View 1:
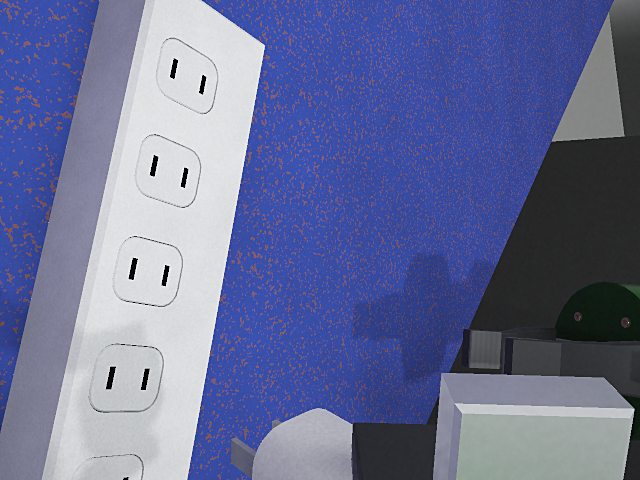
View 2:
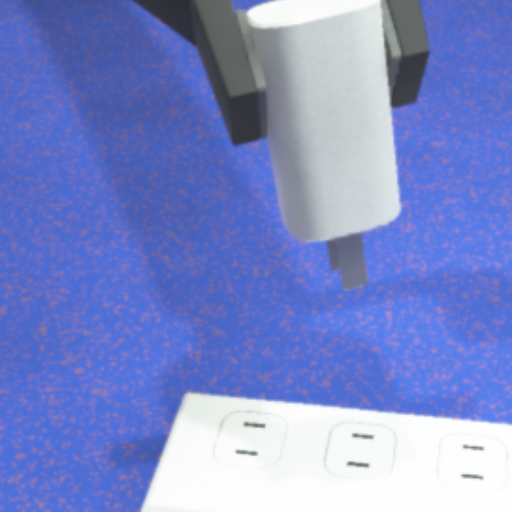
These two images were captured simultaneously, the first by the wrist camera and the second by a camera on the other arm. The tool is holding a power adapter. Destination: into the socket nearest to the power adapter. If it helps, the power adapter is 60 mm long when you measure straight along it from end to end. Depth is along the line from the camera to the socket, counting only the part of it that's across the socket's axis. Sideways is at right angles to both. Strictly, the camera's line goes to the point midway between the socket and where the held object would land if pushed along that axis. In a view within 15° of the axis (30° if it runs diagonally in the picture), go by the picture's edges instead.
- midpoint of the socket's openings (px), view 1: [128, 378]
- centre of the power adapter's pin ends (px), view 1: [253, 439]
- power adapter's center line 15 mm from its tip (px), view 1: [292, 467]
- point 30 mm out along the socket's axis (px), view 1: [193, 396]
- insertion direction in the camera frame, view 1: [-0.80, -0.02, 0.60]
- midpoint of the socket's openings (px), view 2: [360, 450]
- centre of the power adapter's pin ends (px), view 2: [349, 277]
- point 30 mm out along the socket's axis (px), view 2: [366, 367]
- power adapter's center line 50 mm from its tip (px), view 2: [317, 55]
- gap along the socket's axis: 55.6 mm
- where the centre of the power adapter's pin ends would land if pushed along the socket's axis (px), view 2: [341, 445]
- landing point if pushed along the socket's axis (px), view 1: [121, 397]

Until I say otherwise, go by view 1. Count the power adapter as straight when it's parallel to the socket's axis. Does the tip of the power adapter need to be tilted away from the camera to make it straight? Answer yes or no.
no

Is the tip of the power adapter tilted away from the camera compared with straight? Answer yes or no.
yes

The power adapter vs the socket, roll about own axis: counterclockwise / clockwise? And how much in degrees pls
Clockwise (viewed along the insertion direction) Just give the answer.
counterclockwise, 21 degrees

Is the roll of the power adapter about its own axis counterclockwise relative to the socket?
yes

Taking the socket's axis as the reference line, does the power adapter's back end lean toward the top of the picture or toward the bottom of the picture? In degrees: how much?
down, 12 degrees

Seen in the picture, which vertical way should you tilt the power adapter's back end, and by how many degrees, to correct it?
Up, 12°

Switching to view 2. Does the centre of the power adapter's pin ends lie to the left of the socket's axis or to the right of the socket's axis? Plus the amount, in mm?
left, 5.8 mm

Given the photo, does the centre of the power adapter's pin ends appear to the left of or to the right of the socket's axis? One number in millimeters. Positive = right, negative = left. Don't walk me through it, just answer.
-5.8
